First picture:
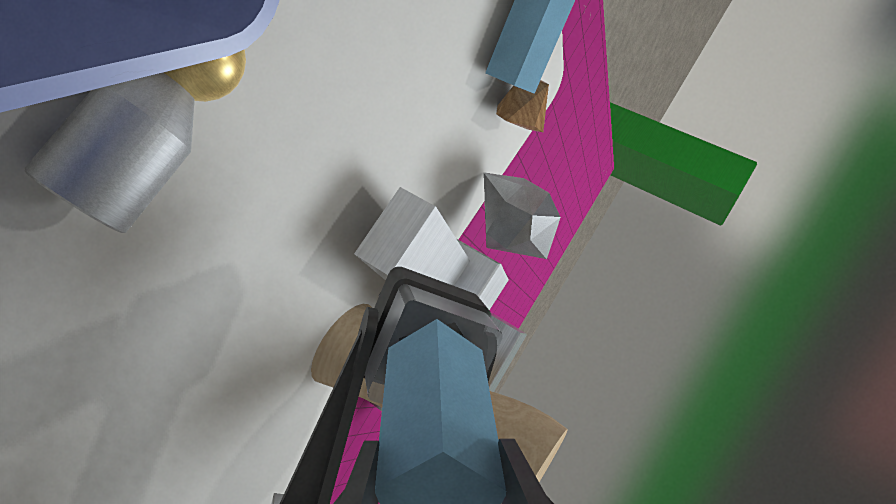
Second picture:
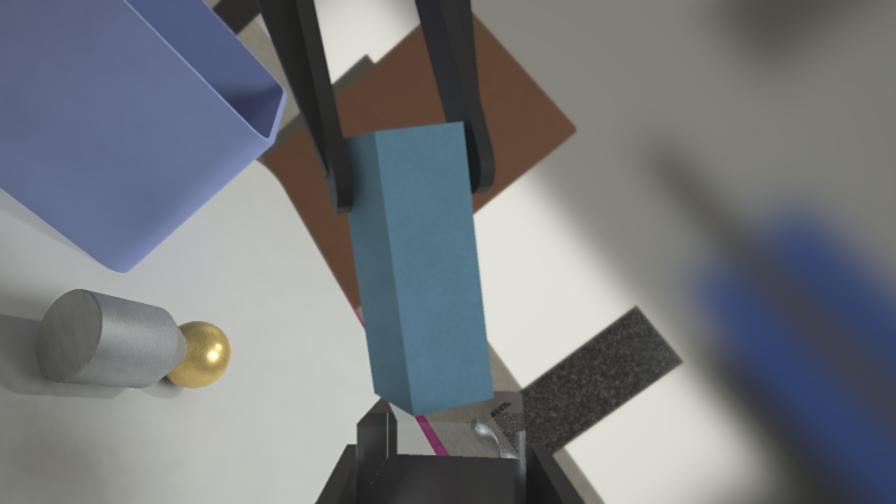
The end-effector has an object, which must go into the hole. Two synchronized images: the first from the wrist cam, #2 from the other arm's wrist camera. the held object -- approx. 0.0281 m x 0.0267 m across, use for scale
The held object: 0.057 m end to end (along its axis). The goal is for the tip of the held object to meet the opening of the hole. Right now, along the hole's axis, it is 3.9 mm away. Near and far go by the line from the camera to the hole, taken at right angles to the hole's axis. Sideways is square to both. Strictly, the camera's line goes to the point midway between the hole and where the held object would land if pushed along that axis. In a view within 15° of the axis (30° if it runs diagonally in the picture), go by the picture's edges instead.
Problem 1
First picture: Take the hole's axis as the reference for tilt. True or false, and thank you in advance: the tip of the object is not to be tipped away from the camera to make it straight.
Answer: False
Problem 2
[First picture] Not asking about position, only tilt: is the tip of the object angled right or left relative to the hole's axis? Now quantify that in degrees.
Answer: right, 12°
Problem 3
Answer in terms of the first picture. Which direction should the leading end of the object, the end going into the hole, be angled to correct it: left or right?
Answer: left
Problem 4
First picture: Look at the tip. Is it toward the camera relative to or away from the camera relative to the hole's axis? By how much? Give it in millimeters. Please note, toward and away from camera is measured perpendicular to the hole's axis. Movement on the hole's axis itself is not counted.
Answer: toward, 3.1 mm
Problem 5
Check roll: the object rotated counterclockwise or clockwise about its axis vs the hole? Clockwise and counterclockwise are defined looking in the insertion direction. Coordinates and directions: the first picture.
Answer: counterclockwise
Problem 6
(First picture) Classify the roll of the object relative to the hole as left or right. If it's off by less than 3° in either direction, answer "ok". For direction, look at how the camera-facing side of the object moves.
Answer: left
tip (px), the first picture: [434, 362]
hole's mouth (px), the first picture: [435, 365]
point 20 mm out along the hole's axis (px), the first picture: [449, 395]
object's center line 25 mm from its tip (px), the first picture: [436, 413]
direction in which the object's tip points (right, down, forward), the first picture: [-0.02, -0.37, 0.93]
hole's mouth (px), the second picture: [447, 407]
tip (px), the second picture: [438, 387]
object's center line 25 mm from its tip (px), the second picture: [425, 279]
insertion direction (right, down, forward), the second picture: [0.01, 1.00, -0.01]
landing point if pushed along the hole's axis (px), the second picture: [439, 404]
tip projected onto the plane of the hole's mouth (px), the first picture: [432, 357]
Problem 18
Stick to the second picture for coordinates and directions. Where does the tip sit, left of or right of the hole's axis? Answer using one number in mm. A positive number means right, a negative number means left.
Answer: -1.8
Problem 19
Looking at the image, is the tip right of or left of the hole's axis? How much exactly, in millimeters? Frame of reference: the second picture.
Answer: left, 1.8 mm
